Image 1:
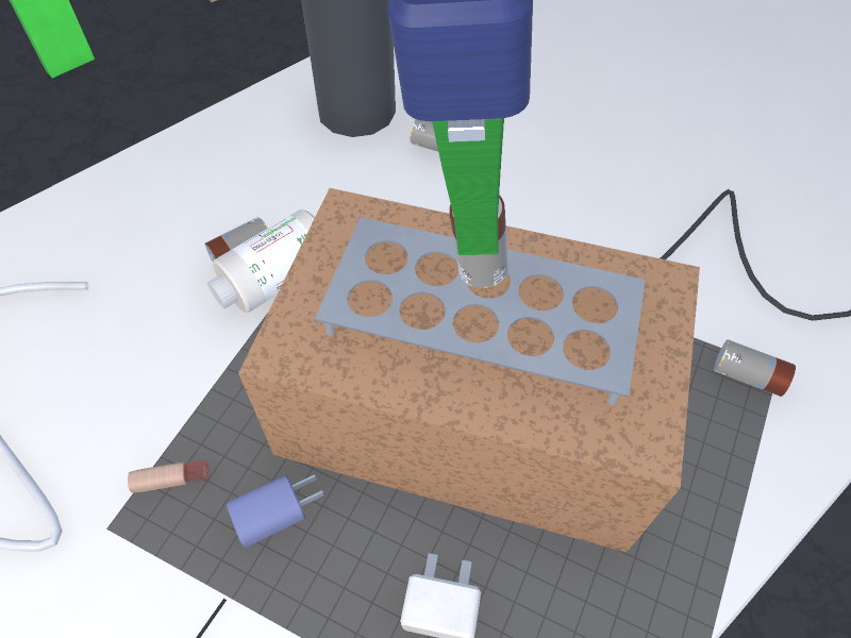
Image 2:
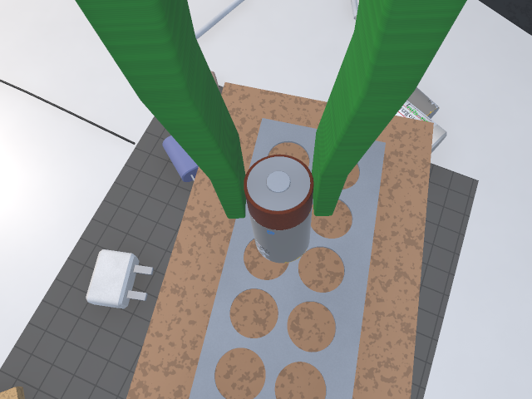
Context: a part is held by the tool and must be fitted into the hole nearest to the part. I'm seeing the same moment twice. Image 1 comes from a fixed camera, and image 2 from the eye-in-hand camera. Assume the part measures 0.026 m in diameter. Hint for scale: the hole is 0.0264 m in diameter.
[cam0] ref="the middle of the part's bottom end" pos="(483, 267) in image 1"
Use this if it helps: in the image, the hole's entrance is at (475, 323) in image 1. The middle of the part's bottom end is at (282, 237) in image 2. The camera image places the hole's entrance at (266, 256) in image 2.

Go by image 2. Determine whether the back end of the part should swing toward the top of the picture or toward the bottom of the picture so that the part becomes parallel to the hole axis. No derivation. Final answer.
down
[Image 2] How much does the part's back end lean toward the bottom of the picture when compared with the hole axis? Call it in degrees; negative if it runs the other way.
-8
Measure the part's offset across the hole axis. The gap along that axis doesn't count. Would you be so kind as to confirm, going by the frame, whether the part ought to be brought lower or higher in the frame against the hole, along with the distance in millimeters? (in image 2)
Higher, 1.1 mm
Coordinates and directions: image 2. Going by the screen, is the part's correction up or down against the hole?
The correction is up on the screen.
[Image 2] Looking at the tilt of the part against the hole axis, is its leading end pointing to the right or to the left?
right
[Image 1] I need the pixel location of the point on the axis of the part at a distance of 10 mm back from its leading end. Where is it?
(482, 256)
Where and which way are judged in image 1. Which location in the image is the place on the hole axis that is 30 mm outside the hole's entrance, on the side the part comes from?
(479, 292)
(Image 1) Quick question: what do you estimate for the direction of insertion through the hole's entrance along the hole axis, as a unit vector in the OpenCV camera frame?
[0.00, 0.56, 0.83]
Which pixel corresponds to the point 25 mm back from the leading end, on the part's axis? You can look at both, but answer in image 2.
(280, 213)
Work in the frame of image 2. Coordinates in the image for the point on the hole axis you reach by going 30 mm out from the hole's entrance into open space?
(267, 242)
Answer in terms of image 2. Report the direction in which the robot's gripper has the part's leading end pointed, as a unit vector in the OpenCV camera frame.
[0.06, 0.48, 0.87]
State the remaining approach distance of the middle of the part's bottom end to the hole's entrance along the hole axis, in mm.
43.2 mm
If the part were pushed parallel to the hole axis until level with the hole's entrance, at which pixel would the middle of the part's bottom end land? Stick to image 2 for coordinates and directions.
(278, 258)
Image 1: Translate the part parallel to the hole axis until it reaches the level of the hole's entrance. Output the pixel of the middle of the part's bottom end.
(478, 313)
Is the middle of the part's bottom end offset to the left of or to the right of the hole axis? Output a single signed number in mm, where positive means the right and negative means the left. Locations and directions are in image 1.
0.6
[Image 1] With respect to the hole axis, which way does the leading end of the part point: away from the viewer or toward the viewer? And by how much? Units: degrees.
away, 5 degrees
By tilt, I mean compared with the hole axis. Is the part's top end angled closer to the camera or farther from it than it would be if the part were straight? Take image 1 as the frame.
It's angled closer to the camera.
